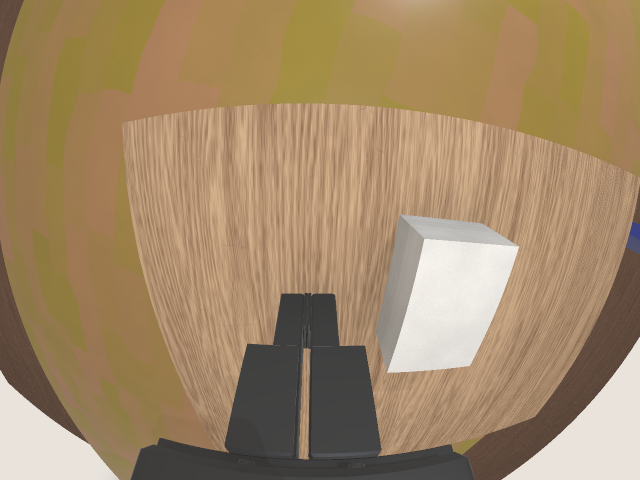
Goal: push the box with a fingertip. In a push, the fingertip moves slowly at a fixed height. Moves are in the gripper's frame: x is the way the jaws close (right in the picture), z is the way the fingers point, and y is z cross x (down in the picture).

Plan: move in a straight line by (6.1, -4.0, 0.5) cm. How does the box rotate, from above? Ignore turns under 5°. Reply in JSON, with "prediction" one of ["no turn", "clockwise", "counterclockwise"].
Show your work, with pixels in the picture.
The push goes from (308, 304) to (420, 240).
In the picture, it goes mostly right.
The center of mass is at (440, 296). Projected to the push's height, it's at (434, 287).
The push's line passes above the center of mass.
Pushing right, above the center of mass, turns it clockwise.
Answer: {"prediction": "clockwise"}

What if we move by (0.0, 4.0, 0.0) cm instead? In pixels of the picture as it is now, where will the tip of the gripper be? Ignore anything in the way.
(309, 348)

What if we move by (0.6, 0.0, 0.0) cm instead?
(318, 304)

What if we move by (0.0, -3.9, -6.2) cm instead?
(301, 339)
